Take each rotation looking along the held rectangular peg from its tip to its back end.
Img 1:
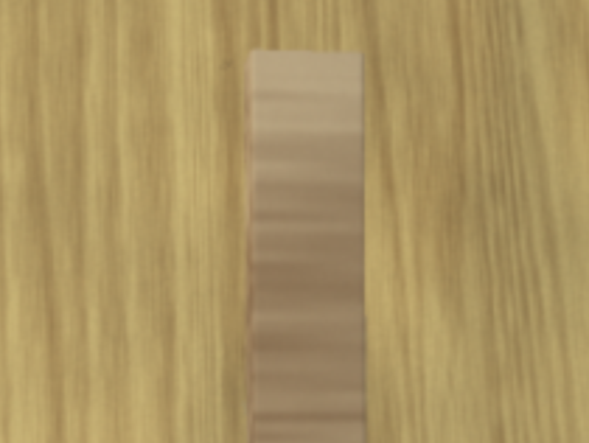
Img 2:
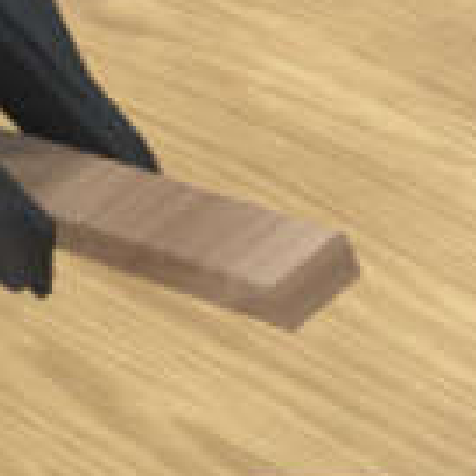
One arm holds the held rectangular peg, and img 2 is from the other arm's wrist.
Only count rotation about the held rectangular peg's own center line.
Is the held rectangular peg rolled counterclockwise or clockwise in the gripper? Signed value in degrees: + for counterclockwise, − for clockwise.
6.8
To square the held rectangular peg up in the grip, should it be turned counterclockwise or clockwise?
clockwise
